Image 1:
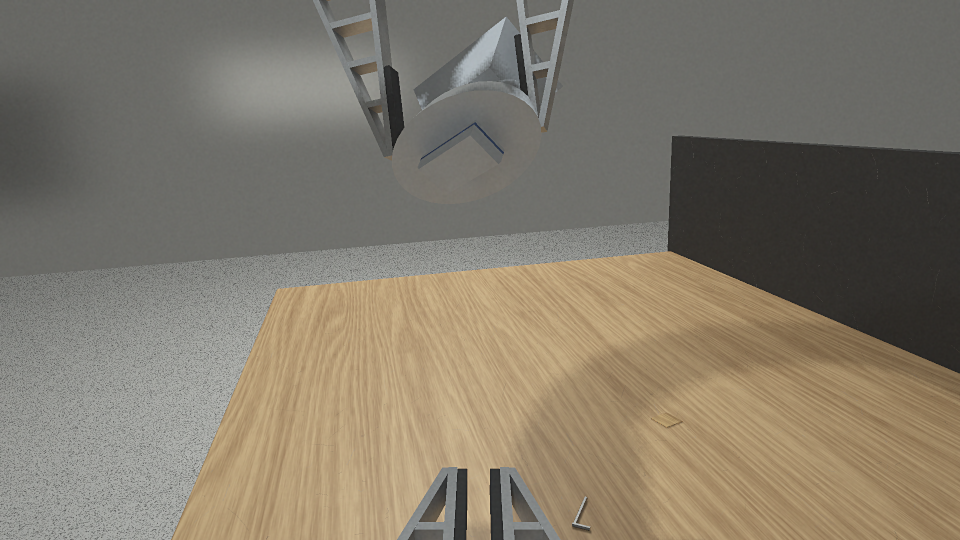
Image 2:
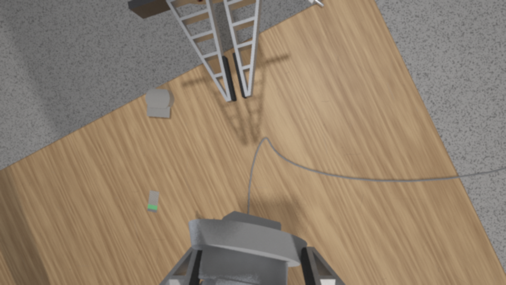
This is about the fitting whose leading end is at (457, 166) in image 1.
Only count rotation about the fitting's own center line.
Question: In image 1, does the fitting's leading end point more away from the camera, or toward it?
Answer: Toward
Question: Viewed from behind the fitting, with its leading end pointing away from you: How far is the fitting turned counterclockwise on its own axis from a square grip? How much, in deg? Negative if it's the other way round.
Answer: -26
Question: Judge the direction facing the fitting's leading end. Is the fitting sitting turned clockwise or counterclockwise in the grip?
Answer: Counterclockwise
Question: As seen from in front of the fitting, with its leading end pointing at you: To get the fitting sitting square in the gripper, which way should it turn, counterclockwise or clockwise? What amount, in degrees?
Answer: Clockwise, 26°
